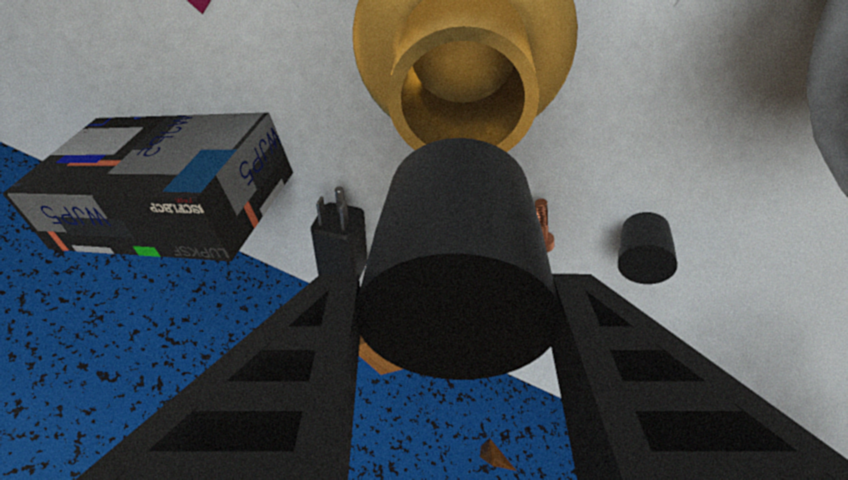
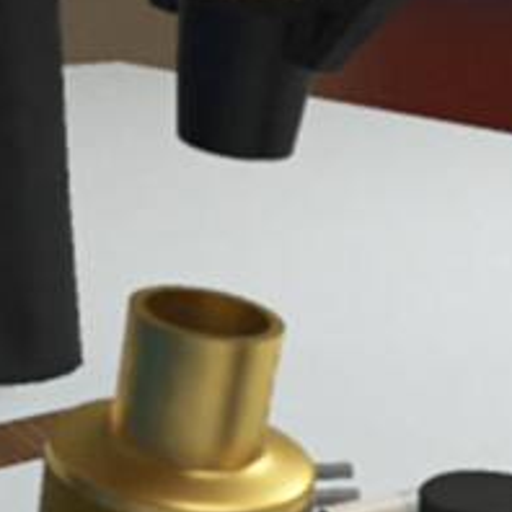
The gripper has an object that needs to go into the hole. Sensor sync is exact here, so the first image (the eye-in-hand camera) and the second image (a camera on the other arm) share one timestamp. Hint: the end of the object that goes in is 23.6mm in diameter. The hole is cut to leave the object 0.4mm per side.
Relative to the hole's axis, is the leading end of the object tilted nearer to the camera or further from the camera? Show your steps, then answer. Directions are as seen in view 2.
If it were straight, the object would be seen about 78° from end-on
It's seen about 74° from end-on
Its tail end leans 78 - 74 = 4° nearer to the camera, so its leading end points further from the camera
Final answer: further

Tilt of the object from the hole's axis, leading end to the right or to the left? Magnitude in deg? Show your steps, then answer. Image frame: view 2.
Leading end at (235, 142)
20 mm back along its center line: (249, 27)
If it were straight, that would be at (254, 26)
The difference has a component of 4.9 px to the left
At about 5.91 px/mm, that's 4.9 / 5.91 = 0.8 mm
Its tail end leans asin(0.8 / 20) = 2° that way, so its leading end points to the right
Final answer: 2° right

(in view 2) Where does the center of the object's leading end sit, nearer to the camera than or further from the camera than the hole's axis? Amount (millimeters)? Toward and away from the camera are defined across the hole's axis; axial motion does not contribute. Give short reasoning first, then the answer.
View 2: leading end at (235, 142), hole at (207, 312)
View 1: leading end at (458, 195), hole at (462, 101)
Let g be the gap along the axis, d the offset away from view 2's camera, and s the offset to the right in view 2
s ≈ -0.1 mm
In view 2 it looks 30.5 mm out along the axis: 0.95 g + 0.32 d = 30.5
In view 1 it looks 14.0 mm out along the axis: 0.44 g - 0.77 d - 0.46 s = 14.0
Solving: g = 32.0 mm, d = 0.2 mm
Final answer: 0.2 mm further
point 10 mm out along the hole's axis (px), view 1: (461, 126)
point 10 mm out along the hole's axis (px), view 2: (216, 261)
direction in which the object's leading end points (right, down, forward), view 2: [-0.18, 0.85, 0.50]
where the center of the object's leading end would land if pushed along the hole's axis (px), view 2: (207, 312)
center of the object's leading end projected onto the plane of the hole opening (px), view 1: (460, 100)
